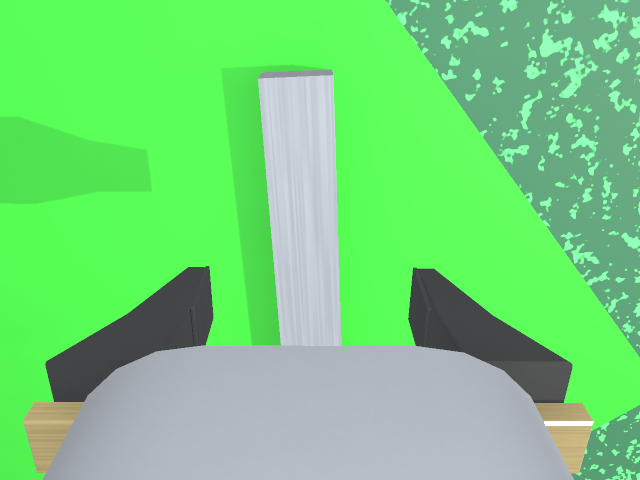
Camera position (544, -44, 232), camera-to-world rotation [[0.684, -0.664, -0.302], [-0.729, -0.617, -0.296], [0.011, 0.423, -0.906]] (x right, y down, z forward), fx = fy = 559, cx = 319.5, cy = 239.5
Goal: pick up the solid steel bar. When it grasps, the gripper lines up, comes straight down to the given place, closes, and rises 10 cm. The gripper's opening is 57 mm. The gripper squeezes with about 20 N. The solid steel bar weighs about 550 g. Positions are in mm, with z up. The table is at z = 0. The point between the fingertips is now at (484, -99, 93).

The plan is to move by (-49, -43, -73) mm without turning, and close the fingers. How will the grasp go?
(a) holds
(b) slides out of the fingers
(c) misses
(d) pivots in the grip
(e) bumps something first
c

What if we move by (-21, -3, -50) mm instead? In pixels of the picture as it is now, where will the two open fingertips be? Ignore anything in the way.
(205, 264) and (354, 265)

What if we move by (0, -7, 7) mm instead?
(226, 319) and (430, 320)

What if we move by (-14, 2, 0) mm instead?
(177, 319) and (371, 320)

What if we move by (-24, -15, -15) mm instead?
(209, 342) and (381, 343)
